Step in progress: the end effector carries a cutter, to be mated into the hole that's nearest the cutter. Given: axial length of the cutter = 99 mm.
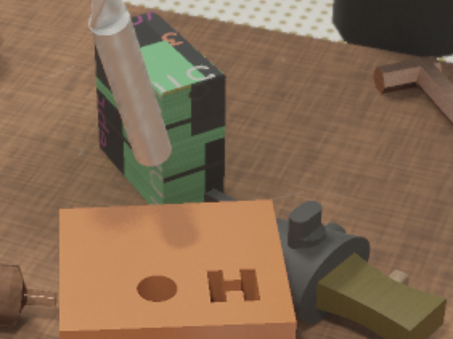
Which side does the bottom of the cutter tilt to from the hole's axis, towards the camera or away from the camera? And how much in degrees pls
Away, 17°

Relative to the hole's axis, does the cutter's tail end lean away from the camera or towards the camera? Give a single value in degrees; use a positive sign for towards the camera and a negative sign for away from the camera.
17
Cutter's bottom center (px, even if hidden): [153, 153]
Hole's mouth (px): [157, 288]
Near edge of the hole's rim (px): [157, 301]
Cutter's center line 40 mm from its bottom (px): [113, 31]
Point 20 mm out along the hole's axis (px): [155, 222]
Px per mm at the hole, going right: 4.2
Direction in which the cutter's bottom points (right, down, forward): [0.27, 0.58, 0.76]

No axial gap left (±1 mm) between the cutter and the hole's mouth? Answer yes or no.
No
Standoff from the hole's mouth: 39.4 mm
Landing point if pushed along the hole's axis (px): [156, 289]
